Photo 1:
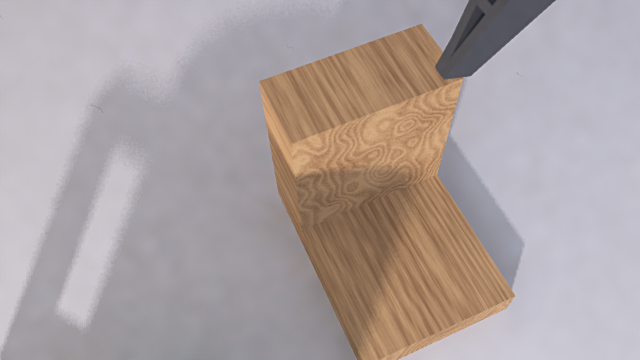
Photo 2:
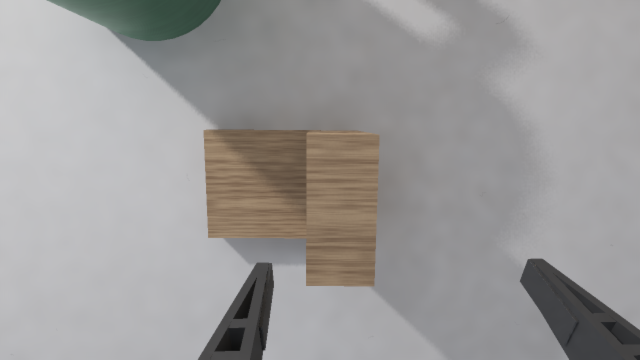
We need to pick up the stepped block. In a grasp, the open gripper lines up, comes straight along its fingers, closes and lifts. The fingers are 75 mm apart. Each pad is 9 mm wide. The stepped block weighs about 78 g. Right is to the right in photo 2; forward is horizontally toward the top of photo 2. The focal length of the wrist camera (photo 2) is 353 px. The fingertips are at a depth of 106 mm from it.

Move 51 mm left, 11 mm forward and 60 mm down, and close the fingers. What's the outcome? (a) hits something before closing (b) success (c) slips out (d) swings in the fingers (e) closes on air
a

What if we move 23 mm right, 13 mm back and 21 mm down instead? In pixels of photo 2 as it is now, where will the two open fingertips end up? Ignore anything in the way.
[345, 284] and [551, 281]

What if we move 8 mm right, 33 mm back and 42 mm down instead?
[305, 304] and [478, 301]
